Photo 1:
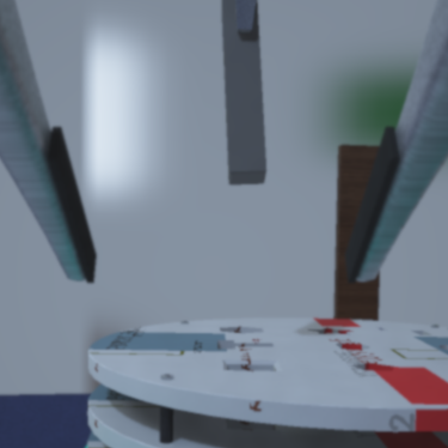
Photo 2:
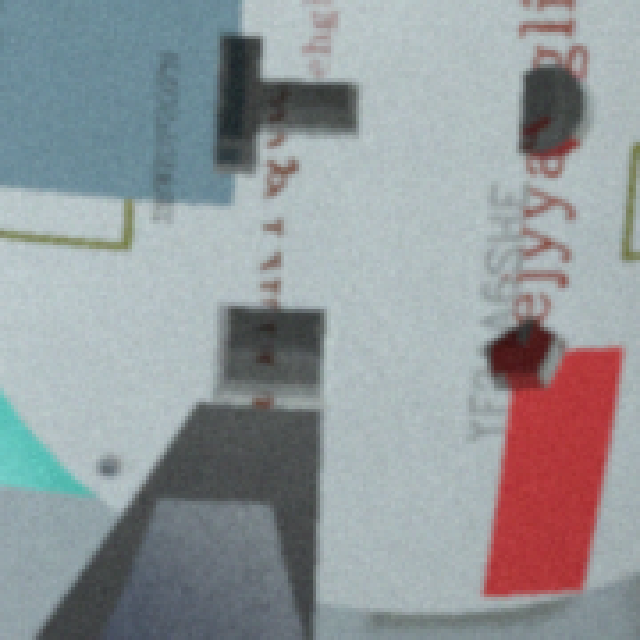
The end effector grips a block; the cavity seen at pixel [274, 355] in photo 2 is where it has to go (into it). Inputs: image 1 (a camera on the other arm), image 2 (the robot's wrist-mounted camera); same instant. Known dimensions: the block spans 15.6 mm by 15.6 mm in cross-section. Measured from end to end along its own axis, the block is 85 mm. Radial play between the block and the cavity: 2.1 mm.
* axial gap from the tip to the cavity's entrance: 77 mm
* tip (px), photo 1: (247, 179)
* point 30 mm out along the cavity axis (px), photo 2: (272, 423)
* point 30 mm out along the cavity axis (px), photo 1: (252, 291)

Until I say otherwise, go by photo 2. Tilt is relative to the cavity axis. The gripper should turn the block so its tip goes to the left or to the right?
So the tip goes to the left.

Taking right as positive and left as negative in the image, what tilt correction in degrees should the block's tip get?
-3°
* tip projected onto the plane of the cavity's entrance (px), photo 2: (267, 270)
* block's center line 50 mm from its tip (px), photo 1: (242, 71)
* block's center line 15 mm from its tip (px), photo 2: (247, 493)
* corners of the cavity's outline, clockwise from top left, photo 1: (226, 360), (273, 361), (278, 370), (227, 369)

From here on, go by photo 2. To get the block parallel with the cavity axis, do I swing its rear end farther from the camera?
yes

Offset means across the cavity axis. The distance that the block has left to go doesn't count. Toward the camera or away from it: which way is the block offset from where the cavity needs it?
Toward

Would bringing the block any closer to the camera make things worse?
Yes
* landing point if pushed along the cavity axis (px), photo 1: (244, 356)
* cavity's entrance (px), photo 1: (251, 365)
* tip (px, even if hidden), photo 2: (256, 462)
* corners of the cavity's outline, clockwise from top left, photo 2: (226, 308), (328, 313), (321, 401), (222, 396)

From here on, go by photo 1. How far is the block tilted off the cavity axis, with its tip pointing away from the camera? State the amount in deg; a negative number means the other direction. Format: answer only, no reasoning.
-15
